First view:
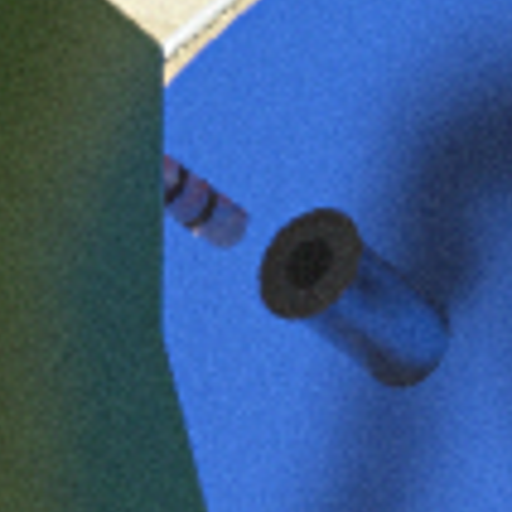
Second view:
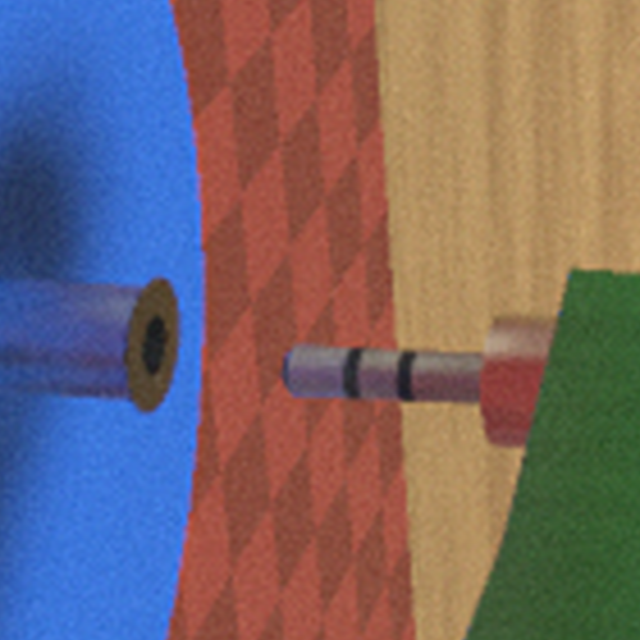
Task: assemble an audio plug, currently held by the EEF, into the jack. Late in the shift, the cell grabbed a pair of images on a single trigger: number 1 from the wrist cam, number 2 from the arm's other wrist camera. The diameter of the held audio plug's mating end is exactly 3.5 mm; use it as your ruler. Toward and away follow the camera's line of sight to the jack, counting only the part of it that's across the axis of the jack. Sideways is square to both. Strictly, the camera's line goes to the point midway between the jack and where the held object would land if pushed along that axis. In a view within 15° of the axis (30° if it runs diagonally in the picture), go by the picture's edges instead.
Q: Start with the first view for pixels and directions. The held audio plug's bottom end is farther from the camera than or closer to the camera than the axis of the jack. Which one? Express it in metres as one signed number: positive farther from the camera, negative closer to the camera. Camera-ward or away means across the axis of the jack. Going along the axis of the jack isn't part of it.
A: -0.0008
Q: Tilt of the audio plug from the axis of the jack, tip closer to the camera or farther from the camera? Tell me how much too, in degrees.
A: Closer, 2°
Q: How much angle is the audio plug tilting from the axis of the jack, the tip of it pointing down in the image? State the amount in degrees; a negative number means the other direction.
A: -3
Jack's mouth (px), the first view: (309, 263)
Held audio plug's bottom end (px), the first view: (233, 230)
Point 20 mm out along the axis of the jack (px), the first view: (156, 142)
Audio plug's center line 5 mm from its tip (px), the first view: (191, 201)
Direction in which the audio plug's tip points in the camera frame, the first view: [0.55, 0.51, 0.67]
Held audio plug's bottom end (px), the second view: (288, 370)
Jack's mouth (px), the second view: (153, 344)
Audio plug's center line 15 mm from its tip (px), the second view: (514, 379)
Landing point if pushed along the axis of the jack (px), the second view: (144, 360)
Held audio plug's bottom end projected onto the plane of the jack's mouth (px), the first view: (302, 284)
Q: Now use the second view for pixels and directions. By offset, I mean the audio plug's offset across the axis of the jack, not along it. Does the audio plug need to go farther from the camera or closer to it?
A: Farther from the camera, by 1.4 mm.
